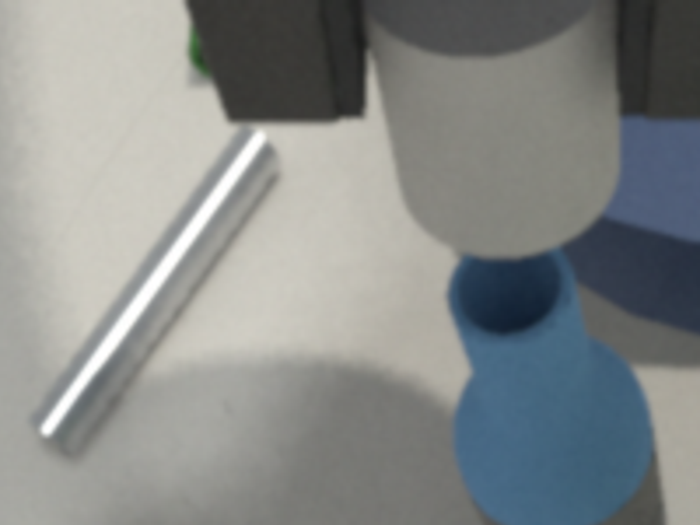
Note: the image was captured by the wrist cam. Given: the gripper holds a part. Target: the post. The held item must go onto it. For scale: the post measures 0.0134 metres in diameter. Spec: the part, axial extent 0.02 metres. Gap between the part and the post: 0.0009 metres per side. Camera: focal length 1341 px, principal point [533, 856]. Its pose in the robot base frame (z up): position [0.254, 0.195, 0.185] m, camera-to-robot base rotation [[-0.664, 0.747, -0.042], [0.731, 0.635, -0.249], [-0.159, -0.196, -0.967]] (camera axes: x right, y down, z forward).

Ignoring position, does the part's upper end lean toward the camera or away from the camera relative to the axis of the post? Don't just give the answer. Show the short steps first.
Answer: Lower end at [508, 170]
10 mm back along its center line: [498, 75]
If it were straight, that would be at [487, 87]
The difference has a component of 9.1 px away from the camera
At about 10.09 px/mm, that's 9.1 / 10.09 = 0.9 mm
Its upper end leans asin(0.9 / 10) = 5° that way, so its lower end points toward the camera
=> away
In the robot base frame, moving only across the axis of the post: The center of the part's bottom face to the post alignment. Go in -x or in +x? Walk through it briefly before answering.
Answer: Move right ≈ -2.9 mm, along [-0.83, 0.56, 0.00]
Move away from the camera ≈ 1.2 mm, along [-0.56, -0.83, 0.00]
x: -2.9 × -0.83 + 1.2 × -0.56 = 1.7 mm
=> +x
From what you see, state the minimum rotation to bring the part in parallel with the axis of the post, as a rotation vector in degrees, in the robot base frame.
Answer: [-1, 8, 0]
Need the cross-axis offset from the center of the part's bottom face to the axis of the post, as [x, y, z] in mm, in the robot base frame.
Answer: [1.8, -2.6, 0.0]
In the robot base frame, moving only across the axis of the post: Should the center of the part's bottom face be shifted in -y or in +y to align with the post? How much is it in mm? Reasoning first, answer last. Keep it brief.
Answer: Move right ≈ -2.9 mm, along [-0.83, 0.56, 0.00]
Move away from the camera ≈ 1.2 mm, along [-0.56, -0.83, 0.00]
y: -2.9 × 0.56 + 1.2 × -0.83 = -2.6 mm
=> -y, 2.6 mm
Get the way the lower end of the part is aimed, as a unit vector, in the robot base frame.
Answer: [0.14, 0.01, -0.99]
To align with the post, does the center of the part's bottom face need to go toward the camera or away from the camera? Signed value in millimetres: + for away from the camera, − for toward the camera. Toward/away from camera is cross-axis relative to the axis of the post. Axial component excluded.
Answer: 1.2
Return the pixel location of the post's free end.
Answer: [509, 287]
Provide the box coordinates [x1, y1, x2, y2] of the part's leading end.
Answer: [399, 84, 619, 260]
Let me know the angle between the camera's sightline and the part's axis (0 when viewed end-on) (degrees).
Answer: 45 degrees
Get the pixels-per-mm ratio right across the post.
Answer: 9.7
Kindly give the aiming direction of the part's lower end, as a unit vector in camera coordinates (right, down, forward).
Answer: [0.07, 0.31, 0.95]
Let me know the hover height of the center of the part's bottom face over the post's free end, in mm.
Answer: 17.6 mm
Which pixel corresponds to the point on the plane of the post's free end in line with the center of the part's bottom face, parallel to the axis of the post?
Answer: [539, 288]
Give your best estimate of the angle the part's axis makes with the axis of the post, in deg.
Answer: 8 degrees
